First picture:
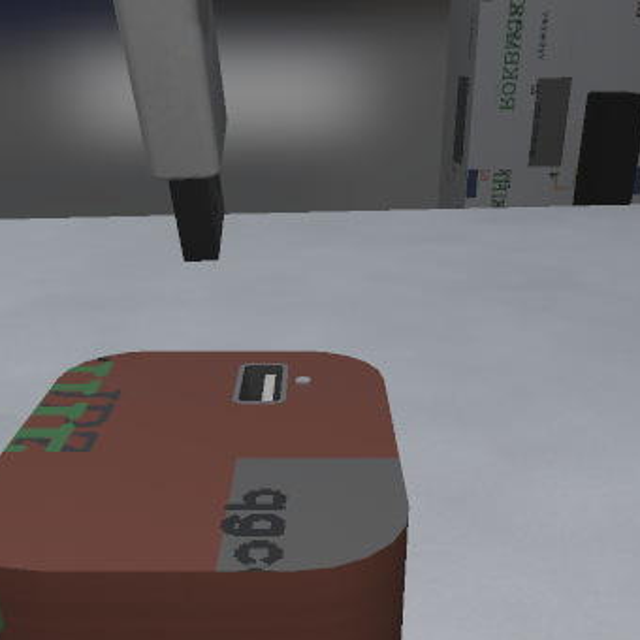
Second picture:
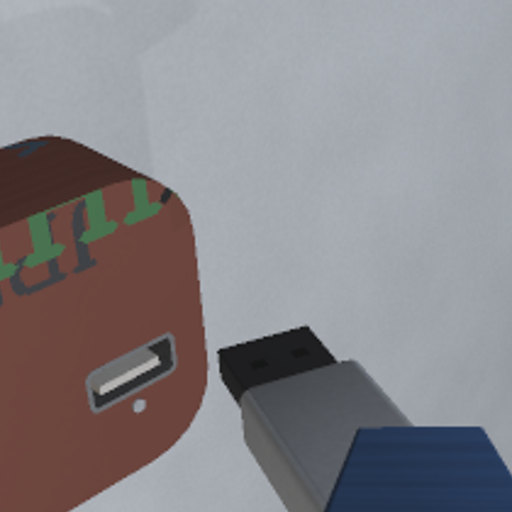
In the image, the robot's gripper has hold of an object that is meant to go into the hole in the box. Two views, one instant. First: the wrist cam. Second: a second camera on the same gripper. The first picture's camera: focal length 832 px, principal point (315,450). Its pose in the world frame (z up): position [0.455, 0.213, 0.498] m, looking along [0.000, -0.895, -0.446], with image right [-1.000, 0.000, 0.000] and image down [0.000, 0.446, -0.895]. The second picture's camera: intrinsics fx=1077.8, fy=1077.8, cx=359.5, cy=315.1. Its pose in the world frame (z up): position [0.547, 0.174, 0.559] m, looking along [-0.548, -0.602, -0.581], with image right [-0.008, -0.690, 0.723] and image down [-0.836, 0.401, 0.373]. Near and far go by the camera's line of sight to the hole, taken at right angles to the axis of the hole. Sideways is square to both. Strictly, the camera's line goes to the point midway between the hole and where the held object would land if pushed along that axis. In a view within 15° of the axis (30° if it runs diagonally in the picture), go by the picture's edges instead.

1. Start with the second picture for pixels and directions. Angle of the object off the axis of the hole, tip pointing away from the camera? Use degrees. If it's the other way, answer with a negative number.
+16

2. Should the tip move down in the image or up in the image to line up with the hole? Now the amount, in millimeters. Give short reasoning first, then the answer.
Tip at (264,351), hole at (132,372)
Gap along the axis ≈ 17.3 mm
Pushed straight in, it lands at (176,300)
Its miss has a component of 84.3 px up in the image
Scale that way ≈ 7.56 px/mm
Offset = 84.3 / 7.56 = 11.2 mm
Answer: Down, 11.2 mm

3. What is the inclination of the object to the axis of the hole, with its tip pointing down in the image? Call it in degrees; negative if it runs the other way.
-14
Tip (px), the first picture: (205,235)
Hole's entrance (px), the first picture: (261,382)
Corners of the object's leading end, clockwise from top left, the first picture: (192,211), (225,209), (219,261), (183,263)
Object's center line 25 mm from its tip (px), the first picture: (171,37)
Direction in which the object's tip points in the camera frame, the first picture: [0.05, 0.67, 0.74]
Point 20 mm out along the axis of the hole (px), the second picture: (231,438)
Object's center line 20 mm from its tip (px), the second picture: (329,438)
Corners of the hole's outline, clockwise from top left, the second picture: (89,377), (169,336), (173,367), (95,409)
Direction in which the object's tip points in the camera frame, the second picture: [-0.43, -0.45, 0.78]
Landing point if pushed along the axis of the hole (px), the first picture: (212,360)
